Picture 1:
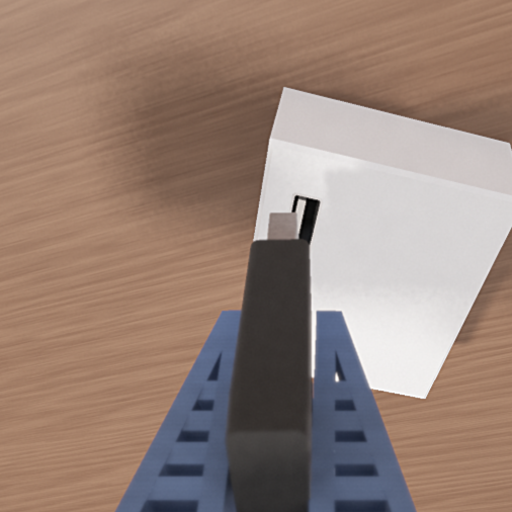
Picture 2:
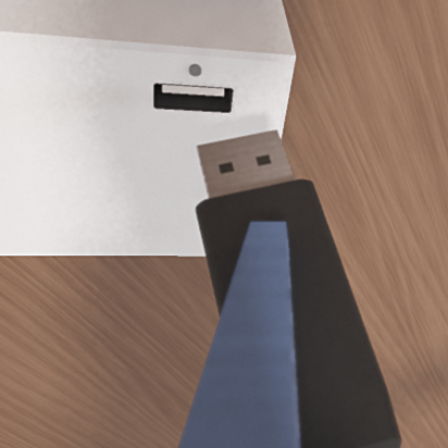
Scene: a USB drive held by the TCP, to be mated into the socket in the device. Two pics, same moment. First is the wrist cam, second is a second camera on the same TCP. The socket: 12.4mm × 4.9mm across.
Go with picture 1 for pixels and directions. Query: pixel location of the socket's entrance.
(301, 225)
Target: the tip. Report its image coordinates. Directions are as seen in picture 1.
(285, 244)
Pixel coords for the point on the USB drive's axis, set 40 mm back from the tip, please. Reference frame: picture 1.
(274, 415)
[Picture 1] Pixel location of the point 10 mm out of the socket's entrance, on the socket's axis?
(296, 256)
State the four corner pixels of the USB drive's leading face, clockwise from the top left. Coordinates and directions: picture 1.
(269, 211), (297, 211), (300, 274), (273, 275)
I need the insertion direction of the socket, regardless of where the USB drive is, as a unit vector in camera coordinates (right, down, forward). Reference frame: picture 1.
[0.05, -0.70, 0.71]
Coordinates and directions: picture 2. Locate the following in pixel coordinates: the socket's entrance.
(193, 98)
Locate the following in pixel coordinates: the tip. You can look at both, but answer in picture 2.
(238, 147)
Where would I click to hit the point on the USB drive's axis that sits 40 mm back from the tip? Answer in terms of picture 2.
(308, 387)
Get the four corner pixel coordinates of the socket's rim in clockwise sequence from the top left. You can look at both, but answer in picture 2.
(153, 82), (233, 87), (231, 113), (153, 108)
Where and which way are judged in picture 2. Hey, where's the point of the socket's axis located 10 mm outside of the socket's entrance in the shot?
(197, 138)
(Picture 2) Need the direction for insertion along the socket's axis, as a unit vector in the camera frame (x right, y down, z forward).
[-0.18, -0.78, 0.60]
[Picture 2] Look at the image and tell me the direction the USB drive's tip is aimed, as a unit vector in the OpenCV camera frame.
[-0.28, -0.81, 0.52]
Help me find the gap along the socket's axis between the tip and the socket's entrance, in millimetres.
14.7 mm
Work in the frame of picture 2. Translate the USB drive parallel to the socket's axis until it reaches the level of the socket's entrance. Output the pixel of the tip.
(229, 87)
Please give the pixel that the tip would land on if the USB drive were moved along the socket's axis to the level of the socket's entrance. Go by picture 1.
(294, 197)
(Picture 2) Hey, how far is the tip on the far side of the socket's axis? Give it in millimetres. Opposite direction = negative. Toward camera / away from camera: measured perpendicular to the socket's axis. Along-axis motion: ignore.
-1.5
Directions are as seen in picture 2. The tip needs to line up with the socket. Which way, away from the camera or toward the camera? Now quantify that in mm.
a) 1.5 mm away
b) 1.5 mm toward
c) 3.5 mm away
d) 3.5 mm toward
a
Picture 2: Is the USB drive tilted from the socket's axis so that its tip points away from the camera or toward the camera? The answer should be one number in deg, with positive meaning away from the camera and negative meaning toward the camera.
-5
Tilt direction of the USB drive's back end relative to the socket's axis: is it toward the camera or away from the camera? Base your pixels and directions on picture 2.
Away
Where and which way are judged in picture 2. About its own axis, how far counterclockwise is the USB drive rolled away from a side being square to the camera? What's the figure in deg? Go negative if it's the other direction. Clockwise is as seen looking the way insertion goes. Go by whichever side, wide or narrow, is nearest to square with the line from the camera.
-5
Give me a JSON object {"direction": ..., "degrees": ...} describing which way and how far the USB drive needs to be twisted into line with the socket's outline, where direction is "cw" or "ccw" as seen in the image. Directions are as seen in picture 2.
{"direction": "cw", "degrees": 13}
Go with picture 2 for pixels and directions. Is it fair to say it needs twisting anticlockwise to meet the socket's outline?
No
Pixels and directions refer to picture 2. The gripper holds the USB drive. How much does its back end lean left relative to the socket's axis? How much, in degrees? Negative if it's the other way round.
-6
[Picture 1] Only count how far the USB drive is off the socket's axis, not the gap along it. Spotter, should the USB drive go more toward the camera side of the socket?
No
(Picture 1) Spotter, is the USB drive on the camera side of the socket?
Yes
